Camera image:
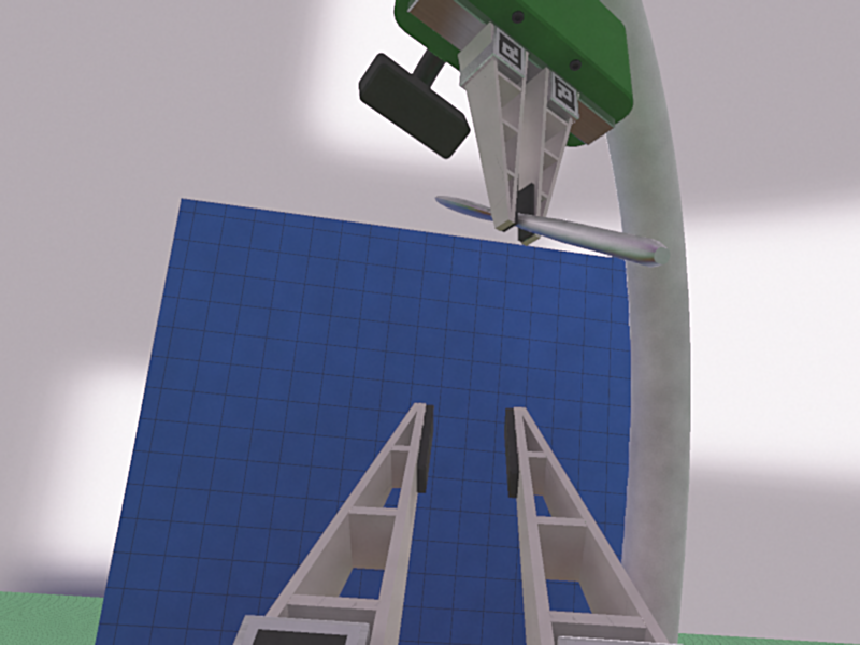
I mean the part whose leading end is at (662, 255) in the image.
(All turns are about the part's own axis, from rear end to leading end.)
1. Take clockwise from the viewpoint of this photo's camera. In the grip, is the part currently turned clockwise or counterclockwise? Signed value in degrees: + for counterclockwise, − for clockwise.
9
